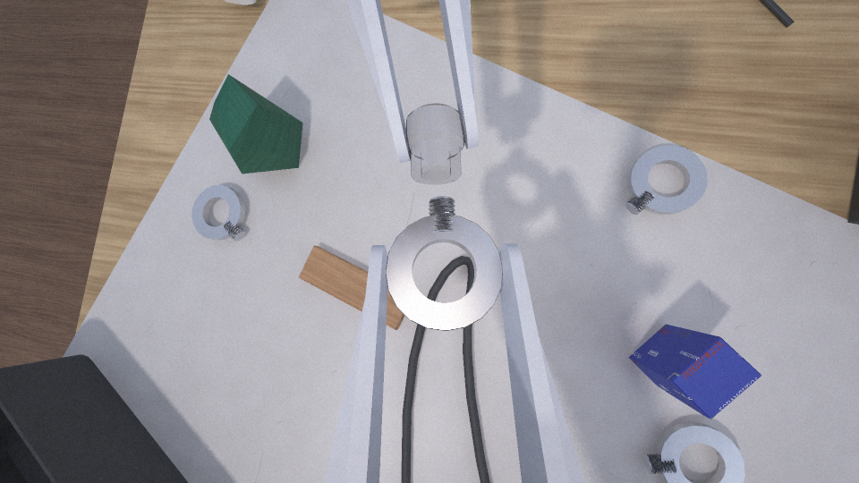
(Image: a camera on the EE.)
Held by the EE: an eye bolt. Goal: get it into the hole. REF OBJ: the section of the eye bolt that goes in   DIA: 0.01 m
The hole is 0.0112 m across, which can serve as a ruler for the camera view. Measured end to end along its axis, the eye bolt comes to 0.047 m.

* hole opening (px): [436, 175]
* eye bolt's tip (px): [441, 200]
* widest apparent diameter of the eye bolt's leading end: 26 px
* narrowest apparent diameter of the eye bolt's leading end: 8 px
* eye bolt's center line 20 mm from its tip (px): [443, 253]
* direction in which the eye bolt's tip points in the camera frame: [-0.02, -0.98, 0.20]
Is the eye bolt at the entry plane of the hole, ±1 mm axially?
no
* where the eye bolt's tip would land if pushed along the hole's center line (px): [441, 177]
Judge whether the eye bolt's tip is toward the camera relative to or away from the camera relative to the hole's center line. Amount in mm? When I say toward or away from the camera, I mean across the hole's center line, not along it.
1.3 mm away
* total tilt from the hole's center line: 0°
